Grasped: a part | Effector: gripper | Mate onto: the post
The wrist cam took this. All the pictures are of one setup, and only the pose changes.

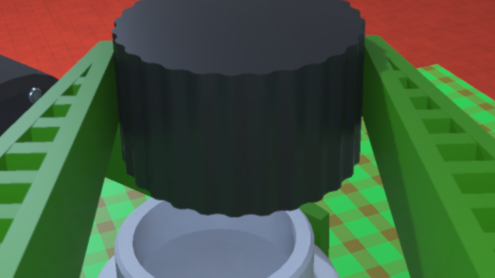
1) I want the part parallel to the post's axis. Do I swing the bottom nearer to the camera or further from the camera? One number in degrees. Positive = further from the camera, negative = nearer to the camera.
0
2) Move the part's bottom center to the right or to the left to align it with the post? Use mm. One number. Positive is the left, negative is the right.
6.9

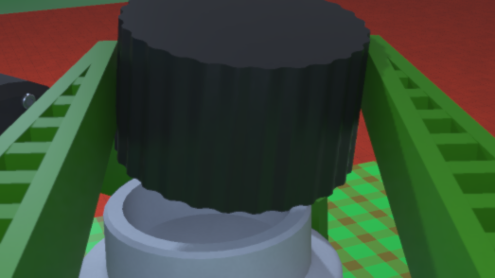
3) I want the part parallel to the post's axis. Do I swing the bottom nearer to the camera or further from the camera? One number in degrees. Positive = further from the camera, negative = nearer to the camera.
-7
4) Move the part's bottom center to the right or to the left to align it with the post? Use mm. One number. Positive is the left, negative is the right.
6.4

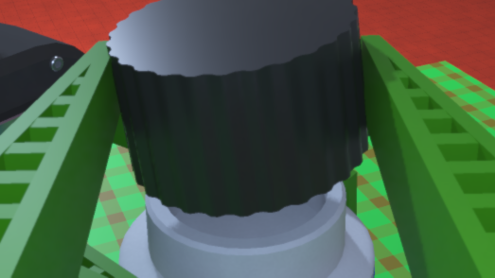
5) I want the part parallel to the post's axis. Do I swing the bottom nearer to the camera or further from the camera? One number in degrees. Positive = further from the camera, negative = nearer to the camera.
0
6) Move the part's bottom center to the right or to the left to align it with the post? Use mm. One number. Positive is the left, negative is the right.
1.2
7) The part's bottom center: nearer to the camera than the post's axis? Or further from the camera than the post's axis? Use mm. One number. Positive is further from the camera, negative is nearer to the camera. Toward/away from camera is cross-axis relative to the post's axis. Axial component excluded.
-3.3

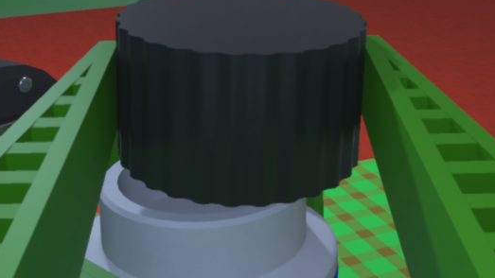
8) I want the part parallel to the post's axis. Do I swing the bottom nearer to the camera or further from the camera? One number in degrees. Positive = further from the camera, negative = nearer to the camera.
-3
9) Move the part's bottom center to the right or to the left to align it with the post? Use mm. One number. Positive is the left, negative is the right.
8.3
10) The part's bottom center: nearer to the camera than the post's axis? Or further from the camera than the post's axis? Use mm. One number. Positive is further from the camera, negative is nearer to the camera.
-2.7

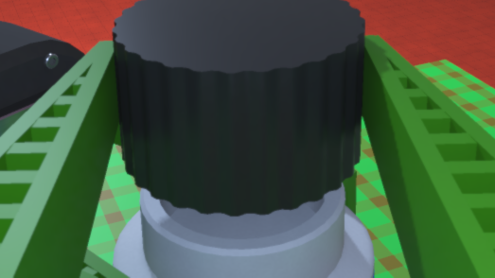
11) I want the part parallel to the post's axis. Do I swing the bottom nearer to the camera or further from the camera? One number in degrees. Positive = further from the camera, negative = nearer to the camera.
0
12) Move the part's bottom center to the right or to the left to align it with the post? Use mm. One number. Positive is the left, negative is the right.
0.0
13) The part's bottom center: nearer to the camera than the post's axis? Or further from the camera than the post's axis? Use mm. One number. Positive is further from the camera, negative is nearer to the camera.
0.0

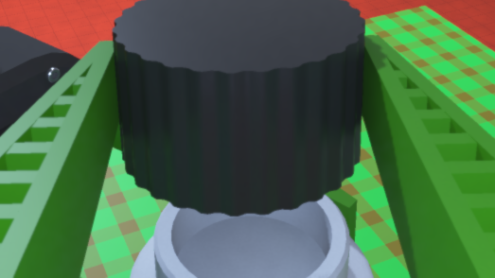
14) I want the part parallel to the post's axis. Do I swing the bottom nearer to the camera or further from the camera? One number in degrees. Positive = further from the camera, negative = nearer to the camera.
7
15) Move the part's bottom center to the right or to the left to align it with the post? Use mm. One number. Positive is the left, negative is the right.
-2.3
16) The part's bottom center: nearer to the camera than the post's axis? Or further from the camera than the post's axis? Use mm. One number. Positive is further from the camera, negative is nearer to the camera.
-0.4

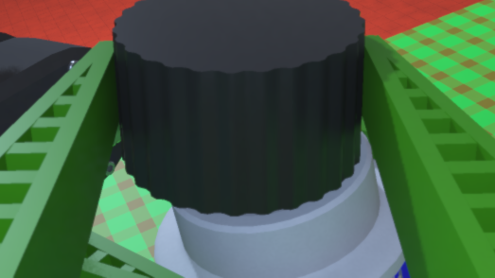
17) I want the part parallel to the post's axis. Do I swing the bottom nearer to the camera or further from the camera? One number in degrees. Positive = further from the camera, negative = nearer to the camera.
0
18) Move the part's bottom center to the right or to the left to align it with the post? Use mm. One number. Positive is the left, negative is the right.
-5.0

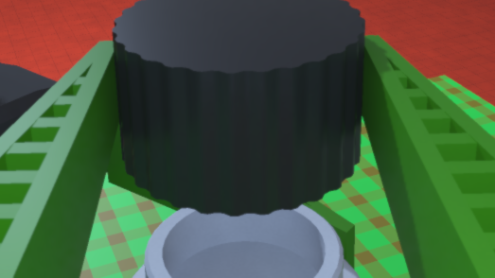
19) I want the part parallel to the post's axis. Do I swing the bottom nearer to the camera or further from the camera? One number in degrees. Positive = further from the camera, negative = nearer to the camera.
0
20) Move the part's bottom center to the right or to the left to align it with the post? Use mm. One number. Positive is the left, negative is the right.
0.0
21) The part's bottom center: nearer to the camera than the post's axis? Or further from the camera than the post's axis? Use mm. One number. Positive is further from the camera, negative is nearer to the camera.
0.0
